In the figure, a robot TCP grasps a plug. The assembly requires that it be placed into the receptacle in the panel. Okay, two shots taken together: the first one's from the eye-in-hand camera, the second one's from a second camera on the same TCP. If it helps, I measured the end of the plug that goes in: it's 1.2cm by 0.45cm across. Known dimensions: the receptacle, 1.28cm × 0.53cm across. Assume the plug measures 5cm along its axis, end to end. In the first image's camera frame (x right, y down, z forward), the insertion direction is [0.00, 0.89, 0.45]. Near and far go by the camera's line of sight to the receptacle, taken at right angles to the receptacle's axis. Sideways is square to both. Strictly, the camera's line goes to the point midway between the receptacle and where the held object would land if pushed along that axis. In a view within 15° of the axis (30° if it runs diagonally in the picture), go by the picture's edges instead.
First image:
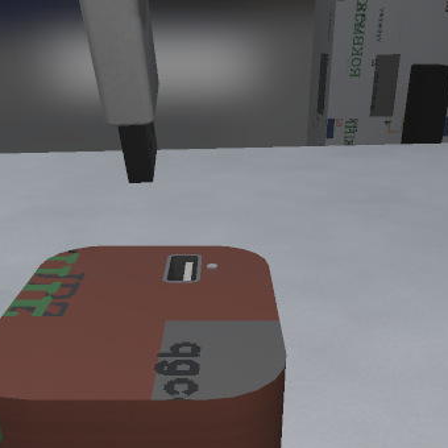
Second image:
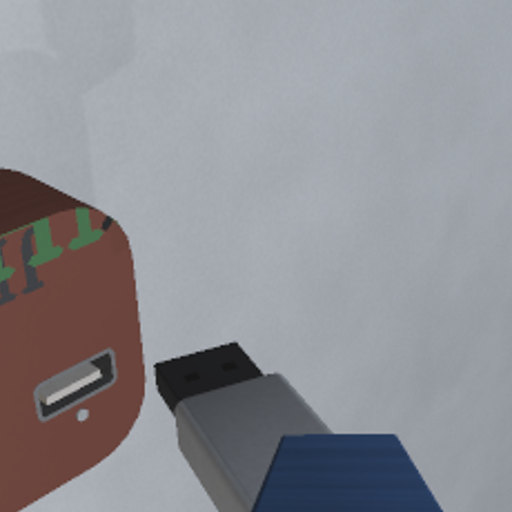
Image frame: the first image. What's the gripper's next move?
Tilt the plug's rear end 5° to the right and 21° further from the camera, pivoting on its tip. Shift the plug 6.5 mm to the right and 9.0 mm nearer to the camera. Then slide it straight in.
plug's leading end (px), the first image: (143, 164)
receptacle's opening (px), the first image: (183, 267)
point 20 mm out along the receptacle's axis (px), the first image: (179, 159)
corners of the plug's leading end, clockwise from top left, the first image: (134, 148), (157, 146), (153, 183), (128, 184)
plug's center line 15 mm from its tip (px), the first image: (130, 87)
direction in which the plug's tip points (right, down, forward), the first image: [0.05, 0.67, 0.74]
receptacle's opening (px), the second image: (76, 384)
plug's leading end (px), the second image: (196, 365)
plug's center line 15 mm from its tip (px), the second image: (239, 423)
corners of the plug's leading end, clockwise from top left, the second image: (153, 362), (236, 340), (238, 367), (156, 390)
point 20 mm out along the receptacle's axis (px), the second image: (166, 444)
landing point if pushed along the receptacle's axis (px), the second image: (117, 318)
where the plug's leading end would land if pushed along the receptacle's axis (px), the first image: (148, 252)
